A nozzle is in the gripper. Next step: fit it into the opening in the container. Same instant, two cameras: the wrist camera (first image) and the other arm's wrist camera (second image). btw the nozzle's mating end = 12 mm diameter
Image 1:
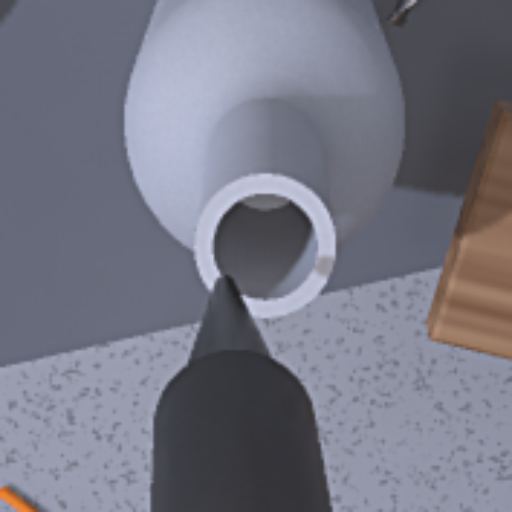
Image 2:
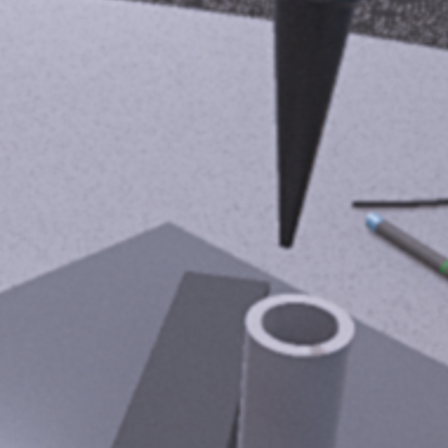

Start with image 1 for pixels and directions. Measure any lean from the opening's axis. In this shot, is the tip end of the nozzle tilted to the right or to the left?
It's tilted to the left.
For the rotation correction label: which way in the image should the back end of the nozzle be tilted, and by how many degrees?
Left, 2°
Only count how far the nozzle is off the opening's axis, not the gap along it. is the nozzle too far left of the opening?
yes
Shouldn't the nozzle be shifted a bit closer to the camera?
Yes
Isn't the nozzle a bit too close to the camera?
No
